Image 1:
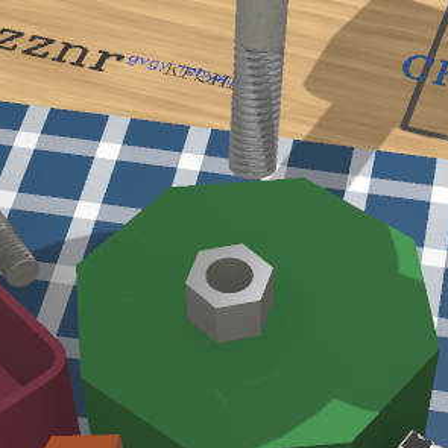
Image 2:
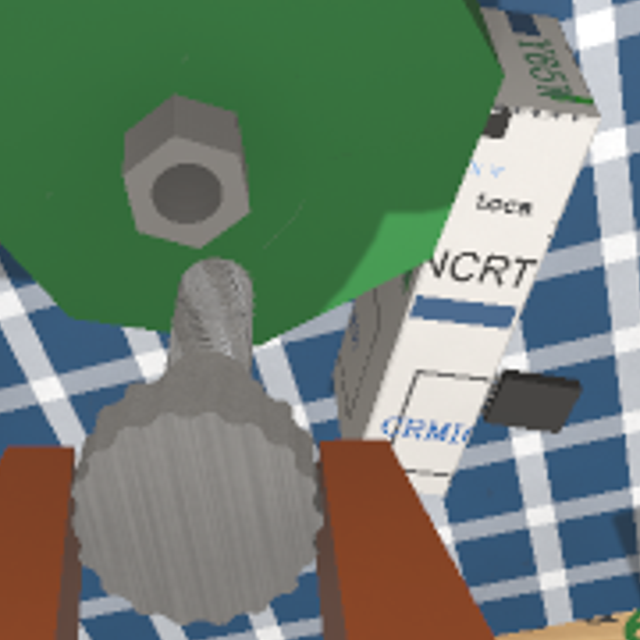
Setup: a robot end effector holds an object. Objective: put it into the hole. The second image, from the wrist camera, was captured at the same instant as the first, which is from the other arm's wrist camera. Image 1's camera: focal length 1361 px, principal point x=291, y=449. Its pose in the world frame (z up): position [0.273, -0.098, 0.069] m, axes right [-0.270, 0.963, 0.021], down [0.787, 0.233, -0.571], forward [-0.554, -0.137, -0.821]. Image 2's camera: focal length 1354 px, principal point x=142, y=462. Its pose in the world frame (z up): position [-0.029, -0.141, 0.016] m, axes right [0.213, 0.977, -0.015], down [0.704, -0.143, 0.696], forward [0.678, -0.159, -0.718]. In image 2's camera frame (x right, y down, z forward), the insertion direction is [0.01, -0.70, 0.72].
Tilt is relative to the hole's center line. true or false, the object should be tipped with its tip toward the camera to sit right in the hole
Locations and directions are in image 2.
true
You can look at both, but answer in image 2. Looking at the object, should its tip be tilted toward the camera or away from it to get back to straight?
toward
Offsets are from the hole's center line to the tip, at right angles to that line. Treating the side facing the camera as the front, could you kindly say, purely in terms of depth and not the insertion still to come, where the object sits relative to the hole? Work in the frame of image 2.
In front of it
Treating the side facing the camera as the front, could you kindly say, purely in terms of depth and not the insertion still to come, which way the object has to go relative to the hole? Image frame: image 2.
Toward the back
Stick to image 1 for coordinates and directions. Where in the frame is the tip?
x=252, y=167
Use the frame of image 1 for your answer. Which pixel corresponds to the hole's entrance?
x=229, y=275
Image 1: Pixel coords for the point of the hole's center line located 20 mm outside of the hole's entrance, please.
x=227, y=210
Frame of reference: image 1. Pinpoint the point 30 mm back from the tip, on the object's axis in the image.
x=260, y=27
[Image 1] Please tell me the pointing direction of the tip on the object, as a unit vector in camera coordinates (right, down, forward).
[-0.07, 0.75, 0.66]
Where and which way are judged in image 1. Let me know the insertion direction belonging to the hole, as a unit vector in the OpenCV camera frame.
[-0.02, 0.57, 0.82]
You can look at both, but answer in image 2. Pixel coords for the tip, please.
x=215, y=292
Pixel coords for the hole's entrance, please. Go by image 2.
x=187, y=194
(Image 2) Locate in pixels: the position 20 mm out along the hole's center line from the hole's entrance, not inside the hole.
x=188, y=275
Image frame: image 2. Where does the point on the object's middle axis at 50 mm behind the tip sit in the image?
x=197, y=493
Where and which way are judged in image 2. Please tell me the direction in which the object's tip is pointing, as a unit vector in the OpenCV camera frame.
[0.08, -0.50, 0.86]
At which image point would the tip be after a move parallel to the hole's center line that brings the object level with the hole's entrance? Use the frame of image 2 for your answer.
x=210, y=167
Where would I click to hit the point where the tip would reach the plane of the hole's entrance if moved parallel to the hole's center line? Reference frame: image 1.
x=252, y=267
